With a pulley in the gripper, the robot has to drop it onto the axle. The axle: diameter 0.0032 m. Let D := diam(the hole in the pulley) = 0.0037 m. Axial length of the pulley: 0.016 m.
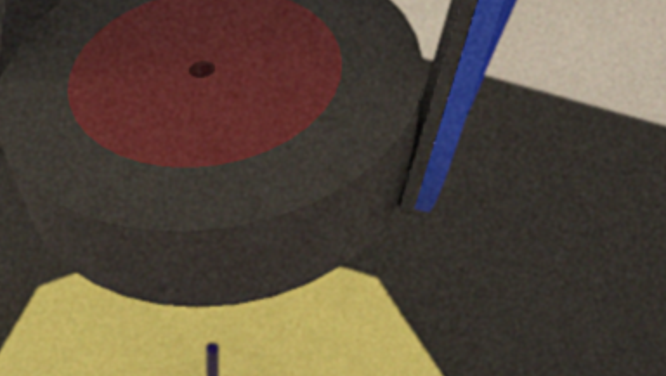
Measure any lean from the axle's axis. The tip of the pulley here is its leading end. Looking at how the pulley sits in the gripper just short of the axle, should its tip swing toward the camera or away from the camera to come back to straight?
Its tip should swing 4° away from the camera.

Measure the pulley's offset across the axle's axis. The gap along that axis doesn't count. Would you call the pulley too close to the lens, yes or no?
No

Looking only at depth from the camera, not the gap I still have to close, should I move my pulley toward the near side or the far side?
Toward the near side.

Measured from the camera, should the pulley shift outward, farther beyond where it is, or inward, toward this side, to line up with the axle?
Inward

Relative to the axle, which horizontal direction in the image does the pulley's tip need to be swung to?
Left

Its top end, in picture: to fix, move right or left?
right
